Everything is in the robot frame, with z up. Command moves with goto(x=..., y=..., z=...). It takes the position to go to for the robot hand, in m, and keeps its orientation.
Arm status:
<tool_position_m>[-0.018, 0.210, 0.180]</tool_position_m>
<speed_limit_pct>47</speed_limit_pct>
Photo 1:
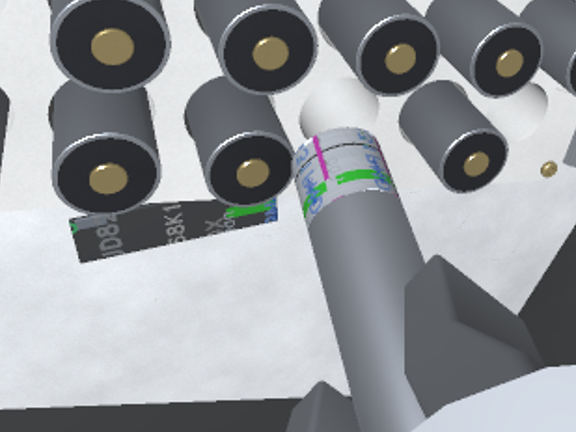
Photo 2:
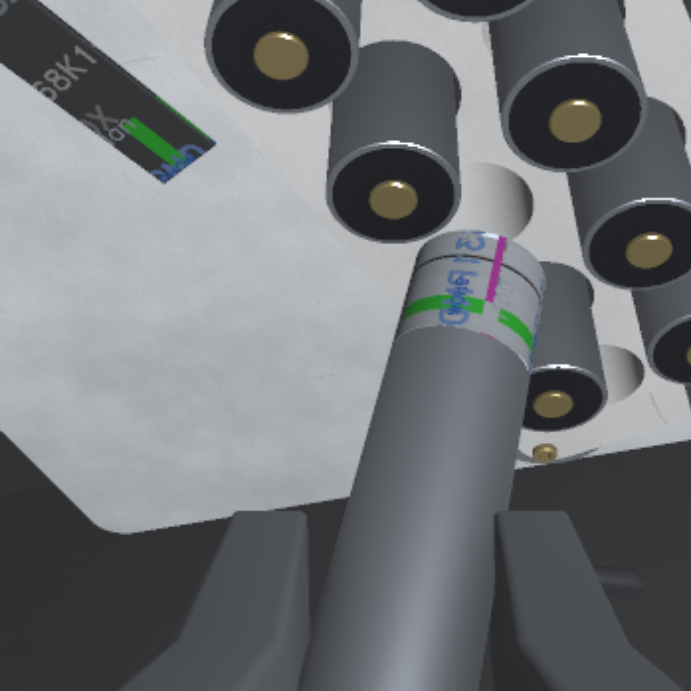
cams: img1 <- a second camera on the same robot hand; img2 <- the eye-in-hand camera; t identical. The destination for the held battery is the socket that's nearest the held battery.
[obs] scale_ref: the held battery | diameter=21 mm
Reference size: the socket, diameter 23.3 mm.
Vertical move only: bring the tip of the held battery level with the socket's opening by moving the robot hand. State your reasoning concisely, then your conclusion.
Now at [-0.018, 0.210, 0.180]
Move by [0.000, 0.000, -0.030]
x: -0.018 + 0.000 = -0.018
y: 0.210 + 0.000 = 0.210
z: 0.180 - 0.030 = 0.150
Answer: goto(x=-0.018, y=0.210, z=0.150)
